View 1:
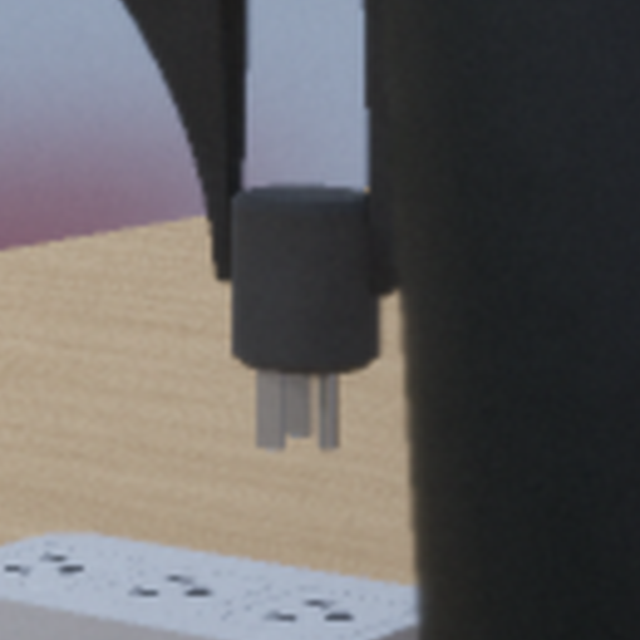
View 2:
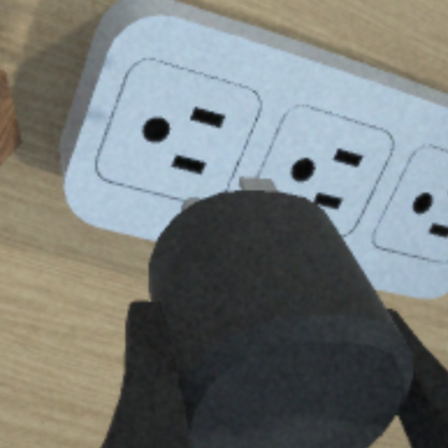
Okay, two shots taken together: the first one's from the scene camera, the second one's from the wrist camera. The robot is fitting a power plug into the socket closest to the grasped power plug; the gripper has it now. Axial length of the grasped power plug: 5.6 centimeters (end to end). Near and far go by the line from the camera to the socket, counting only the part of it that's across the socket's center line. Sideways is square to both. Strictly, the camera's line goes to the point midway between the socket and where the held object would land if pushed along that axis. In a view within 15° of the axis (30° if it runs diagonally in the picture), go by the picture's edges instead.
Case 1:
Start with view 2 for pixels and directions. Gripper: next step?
Tilt the power plug's back end 2° right, pivoting on its tip. Turn it 12° clockwise, as seen from its back end. Shift the power plug 1 mm left and 1 mm away from the camera. Then guide it straight in.
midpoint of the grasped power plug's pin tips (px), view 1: (305, 445)
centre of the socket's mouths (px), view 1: (318, 613)
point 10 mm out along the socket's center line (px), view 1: (316, 568)
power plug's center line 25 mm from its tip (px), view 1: (305, 333)
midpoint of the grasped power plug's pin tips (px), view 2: (222, 208)
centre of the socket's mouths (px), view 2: (178, 136)
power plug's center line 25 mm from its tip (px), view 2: (251, 282)
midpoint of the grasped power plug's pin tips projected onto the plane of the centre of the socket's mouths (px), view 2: (182, 131)
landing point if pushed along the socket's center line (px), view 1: (312, 614)
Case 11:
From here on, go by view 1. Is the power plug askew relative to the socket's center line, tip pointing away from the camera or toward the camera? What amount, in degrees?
2° away
